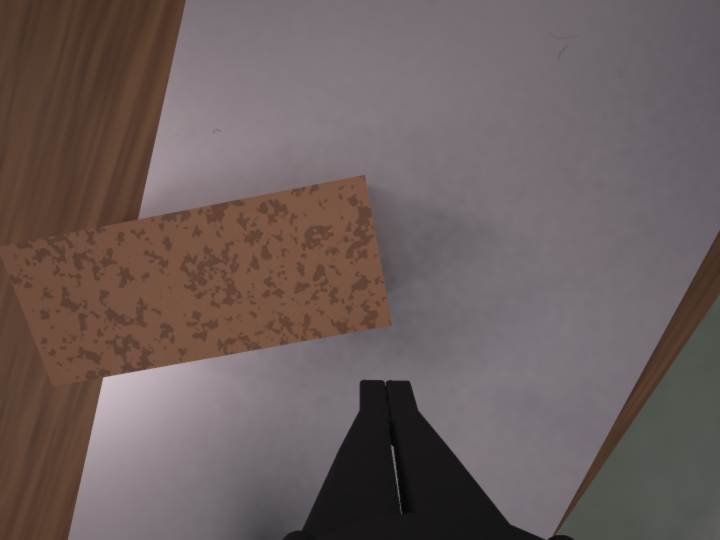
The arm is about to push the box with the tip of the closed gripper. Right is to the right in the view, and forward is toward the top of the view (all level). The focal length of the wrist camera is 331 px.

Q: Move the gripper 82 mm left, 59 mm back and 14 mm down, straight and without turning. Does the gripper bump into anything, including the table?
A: No

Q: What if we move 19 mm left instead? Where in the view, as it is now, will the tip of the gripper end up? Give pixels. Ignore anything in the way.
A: (330, 390)

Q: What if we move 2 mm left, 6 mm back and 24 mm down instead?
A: (375, 373)

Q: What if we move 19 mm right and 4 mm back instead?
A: (436, 400)

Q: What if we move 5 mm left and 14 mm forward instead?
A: (372, 355)

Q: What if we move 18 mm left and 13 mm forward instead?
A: (334, 356)
